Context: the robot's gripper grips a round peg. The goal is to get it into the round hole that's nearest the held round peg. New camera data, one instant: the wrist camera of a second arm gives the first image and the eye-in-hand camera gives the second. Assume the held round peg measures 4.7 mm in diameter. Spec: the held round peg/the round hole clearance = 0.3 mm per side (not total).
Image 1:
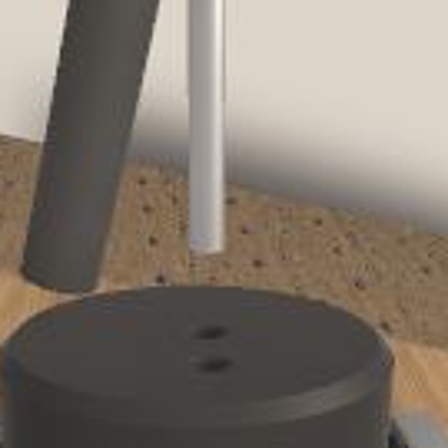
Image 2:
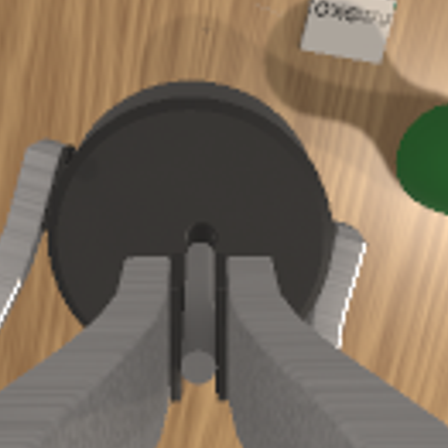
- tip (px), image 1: (206, 248)
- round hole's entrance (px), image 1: (206, 331)
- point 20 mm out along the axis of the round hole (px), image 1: (207, 189)
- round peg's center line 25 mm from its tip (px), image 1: (206, 56)
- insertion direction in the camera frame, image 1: [0.00, 0.92, 0.38]
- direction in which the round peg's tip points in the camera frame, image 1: [0.00, 0.92, 0.38]
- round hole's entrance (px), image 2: (201, 237)
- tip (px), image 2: (200, 254)
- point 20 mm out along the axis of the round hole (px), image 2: (201, 266)
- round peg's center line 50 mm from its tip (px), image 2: (198, 353)
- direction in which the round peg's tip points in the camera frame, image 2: [-0.02, -0.25, 0.97]
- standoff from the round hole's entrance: 12.0 mm
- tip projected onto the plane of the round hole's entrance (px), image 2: (200, 237)
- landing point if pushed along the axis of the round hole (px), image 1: (205, 332)
